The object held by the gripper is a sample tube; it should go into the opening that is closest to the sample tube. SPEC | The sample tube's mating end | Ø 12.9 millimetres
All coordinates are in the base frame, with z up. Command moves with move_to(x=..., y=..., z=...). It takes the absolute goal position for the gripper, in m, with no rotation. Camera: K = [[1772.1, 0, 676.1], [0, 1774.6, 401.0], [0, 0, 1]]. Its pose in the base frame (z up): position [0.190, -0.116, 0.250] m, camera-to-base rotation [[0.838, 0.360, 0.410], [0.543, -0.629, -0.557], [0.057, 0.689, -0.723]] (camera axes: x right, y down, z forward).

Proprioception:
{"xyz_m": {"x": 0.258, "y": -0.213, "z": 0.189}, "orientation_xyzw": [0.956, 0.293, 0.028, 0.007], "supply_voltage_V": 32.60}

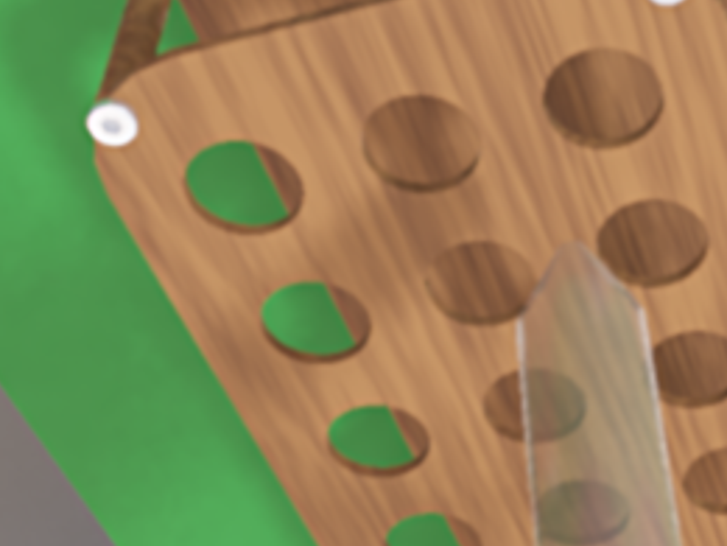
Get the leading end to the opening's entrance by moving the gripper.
move_to(x=0.260, y=-0.209, z=0.164)
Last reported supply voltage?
32.60 V
